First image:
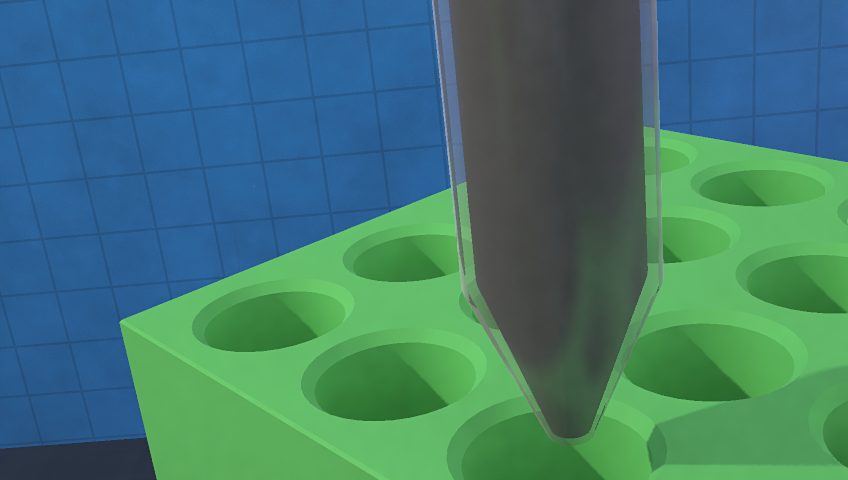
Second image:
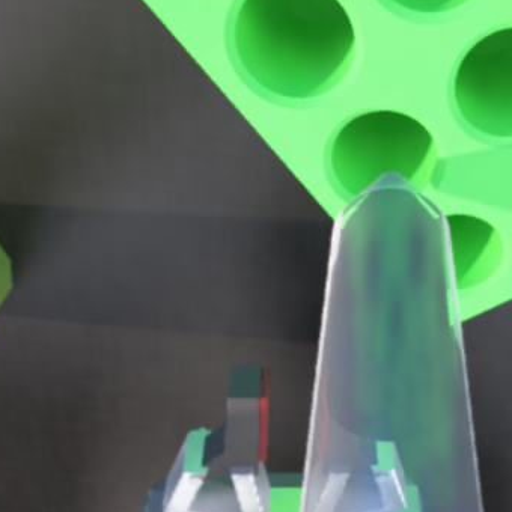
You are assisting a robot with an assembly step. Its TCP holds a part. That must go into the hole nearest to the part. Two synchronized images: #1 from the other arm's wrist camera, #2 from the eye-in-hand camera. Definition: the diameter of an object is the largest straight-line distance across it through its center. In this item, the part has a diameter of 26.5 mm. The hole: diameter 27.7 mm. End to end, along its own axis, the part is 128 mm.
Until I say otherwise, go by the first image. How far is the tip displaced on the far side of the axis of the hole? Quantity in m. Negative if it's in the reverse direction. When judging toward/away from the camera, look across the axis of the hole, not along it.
-0.003
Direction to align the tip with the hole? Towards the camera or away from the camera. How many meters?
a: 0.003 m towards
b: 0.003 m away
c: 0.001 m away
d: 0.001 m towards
b
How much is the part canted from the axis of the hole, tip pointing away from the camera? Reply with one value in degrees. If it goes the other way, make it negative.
0
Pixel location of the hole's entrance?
(555, 448)
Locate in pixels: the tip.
(571, 432)
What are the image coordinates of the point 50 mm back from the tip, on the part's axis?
(548, 86)
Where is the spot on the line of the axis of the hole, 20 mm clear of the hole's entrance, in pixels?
(546, 325)
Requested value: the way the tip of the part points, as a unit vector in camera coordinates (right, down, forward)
[0.11, 0.92, 0.37]
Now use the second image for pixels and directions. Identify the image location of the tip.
(391, 182)
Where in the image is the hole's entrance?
(384, 163)
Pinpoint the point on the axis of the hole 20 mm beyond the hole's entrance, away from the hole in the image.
(383, 206)
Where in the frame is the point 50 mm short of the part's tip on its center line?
(391, 317)
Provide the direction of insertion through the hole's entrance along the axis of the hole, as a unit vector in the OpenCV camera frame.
[0.00, -0.63, 0.78]
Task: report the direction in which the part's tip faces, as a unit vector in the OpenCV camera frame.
[0.00, -0.63, 0.78]
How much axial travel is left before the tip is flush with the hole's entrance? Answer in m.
0.004 m
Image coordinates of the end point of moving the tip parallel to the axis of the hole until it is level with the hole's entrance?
(391, 174)
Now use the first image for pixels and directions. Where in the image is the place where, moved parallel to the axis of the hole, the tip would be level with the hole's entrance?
(572, 458)
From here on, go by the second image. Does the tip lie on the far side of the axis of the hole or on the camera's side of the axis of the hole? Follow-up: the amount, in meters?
far side, 0.003 m
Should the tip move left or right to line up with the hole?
left
